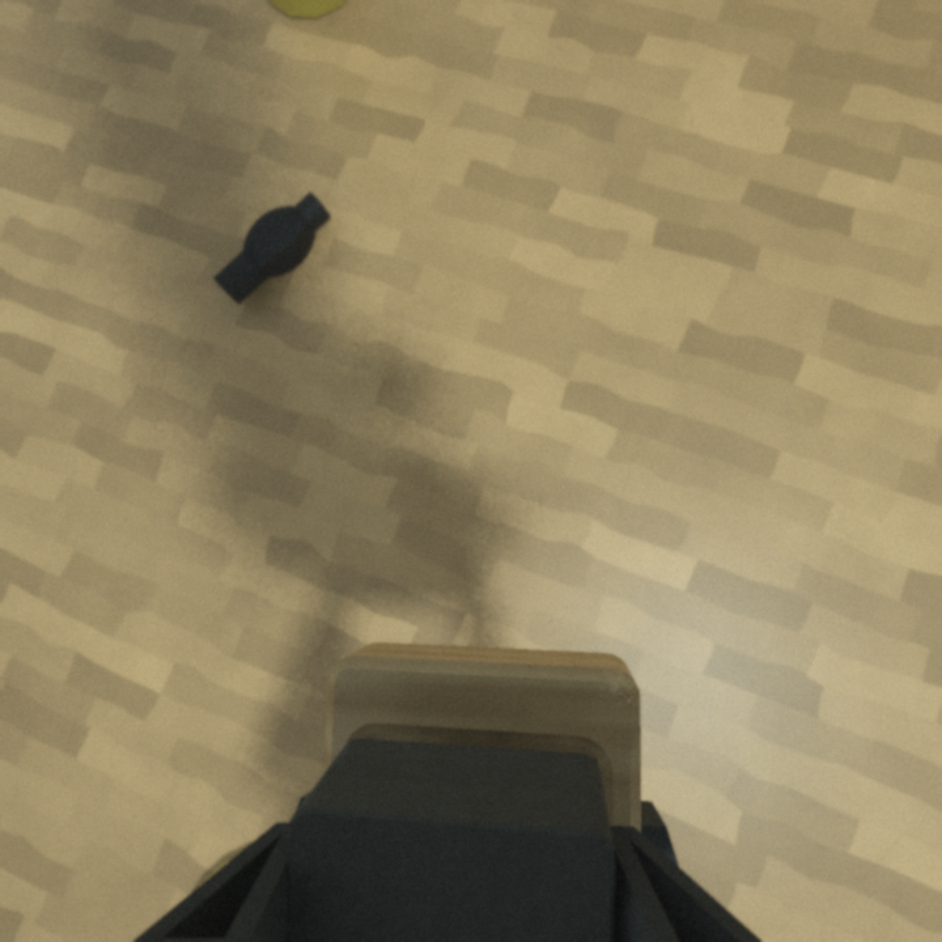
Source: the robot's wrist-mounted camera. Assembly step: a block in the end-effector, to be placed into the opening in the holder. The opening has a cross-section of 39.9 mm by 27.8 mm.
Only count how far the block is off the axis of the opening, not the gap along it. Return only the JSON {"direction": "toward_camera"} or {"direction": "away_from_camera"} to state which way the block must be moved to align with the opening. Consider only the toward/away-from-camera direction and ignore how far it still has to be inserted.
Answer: {"direction": "away_from_camera"}

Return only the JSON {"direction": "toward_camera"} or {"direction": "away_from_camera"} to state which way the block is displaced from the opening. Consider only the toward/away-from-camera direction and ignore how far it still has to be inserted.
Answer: {"direction": "toward_camera"}

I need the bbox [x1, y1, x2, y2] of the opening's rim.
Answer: [349, 734, 600, 936]

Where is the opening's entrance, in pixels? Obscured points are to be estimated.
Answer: [472, 831]

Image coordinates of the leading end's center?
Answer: [467, 833]

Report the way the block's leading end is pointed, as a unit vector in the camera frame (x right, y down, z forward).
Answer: [0.12, -0.02, 0.99]

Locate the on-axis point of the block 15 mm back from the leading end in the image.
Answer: [451, 902]

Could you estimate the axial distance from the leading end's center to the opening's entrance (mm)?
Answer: 6.8

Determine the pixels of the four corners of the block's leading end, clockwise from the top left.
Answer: [344, 739], [598, 756], [595, 932], [342, 907]

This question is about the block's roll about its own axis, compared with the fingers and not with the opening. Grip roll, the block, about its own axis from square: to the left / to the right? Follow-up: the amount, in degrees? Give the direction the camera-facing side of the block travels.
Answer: 1° left

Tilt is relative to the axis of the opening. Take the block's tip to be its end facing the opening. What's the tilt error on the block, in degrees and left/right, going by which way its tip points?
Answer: 2° left

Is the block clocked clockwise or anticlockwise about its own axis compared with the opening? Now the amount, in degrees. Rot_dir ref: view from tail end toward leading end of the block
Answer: 0°

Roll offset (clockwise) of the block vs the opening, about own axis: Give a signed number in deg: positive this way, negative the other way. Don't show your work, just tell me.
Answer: 0

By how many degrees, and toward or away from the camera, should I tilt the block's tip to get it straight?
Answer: 6 degrees, away from the camera.

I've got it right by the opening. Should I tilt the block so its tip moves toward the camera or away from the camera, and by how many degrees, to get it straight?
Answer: Tip away from the camera, 6°

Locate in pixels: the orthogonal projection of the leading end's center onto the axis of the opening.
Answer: [466, 852]

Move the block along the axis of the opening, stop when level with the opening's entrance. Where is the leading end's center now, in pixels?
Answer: [473, 814]
